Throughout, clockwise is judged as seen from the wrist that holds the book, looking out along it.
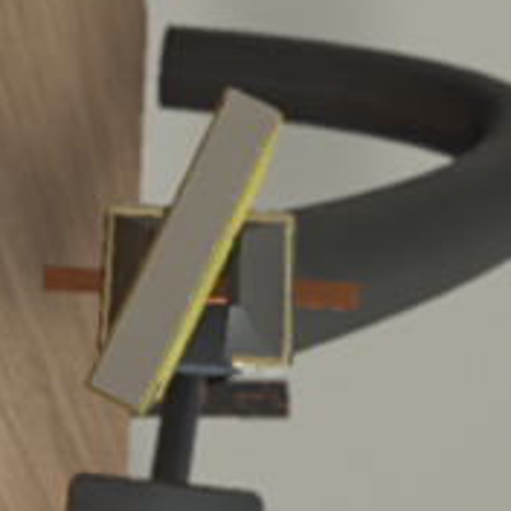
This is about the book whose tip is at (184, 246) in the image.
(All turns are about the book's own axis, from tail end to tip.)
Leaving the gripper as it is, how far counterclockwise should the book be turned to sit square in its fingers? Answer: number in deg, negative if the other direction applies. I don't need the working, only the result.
-23
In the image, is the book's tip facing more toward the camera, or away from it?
Toward
